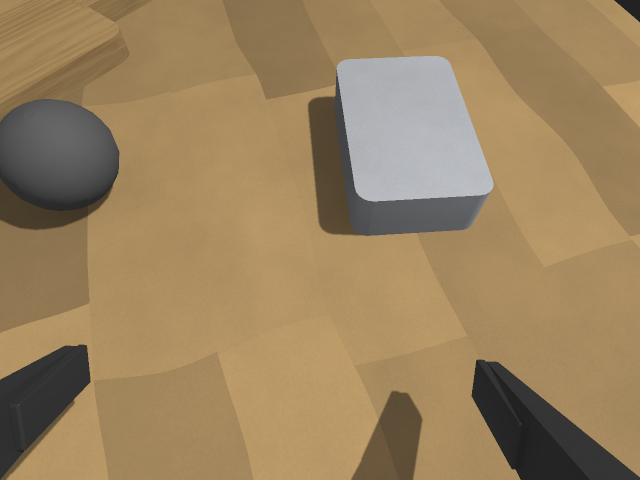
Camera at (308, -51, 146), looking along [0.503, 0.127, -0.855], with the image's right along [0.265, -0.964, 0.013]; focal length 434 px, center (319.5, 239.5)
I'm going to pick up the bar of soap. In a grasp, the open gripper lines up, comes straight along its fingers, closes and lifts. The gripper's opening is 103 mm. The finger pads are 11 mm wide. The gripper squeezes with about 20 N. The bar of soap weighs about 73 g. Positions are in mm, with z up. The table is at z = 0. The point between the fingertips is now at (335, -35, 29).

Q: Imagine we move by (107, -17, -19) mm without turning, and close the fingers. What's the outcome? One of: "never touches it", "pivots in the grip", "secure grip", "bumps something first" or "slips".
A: secure grip

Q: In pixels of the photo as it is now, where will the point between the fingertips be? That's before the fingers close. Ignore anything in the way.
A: (399, 147)

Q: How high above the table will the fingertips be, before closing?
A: 10 mm

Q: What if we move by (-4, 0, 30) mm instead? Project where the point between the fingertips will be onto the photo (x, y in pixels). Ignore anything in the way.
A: (265, 351)

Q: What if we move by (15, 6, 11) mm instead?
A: (274, 298)

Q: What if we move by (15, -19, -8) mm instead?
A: (360, 344)

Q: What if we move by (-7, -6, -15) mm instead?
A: (297, 413)

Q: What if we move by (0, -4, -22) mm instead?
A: (297, 392)
